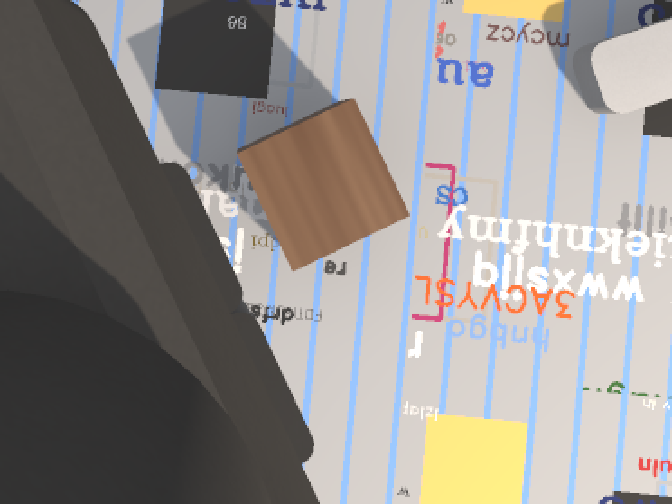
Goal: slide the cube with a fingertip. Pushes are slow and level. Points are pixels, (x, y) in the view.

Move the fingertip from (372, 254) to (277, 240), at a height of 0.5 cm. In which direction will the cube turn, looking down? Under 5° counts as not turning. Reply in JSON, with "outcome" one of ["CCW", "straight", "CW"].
{"outcome": "CW"}
